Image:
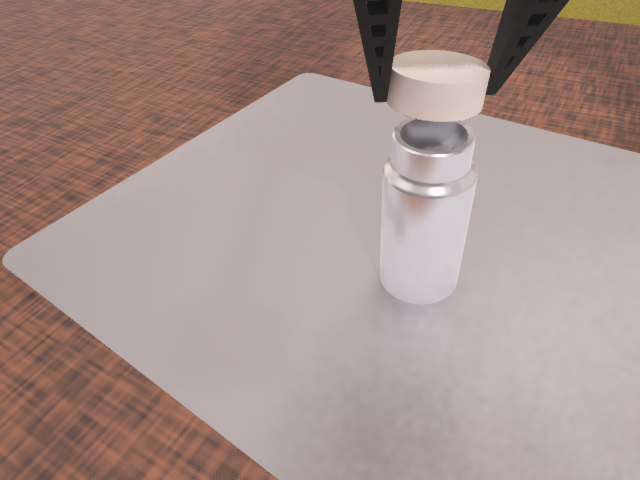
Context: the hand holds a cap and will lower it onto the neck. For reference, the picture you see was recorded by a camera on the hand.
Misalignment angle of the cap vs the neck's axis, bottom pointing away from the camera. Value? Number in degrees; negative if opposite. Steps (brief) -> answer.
Bottom at [433, 102]
10 mm back along its center line: [437, 74]
If it were straight, that would be at [436, 75]
The difference has a component of 0.9 px further from the camera
At about 1.21 px/mm, that's 0.9 / 1.21 = 0.7 mm
Its tail end leans asin(0.7 / 10) = 4° that way, so its bottom points nearer to the camera
So: -4
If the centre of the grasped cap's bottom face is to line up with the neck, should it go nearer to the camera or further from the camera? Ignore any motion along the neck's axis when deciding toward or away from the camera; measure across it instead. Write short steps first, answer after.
Bottom at [433, 102], neck at [433, 133]
Gap along the axis ≈ 8.9 mm
Pushed straight on, it lands at [431, 124]
Its miss has a component of 9.0 px further from the camera
Scale that way ≈ 1.37 px/mm
Offset = 9.0 / 1.37 = 6.6 mm
So: Nearer
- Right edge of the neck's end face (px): [474, 135]
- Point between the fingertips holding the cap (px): [433, 93]
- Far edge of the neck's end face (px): [435, 114]
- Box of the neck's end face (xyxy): [394, 114, 474, 154]
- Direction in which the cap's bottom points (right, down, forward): [-0.01, 0.78, 0.63]
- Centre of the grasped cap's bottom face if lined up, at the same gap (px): [436, 110]
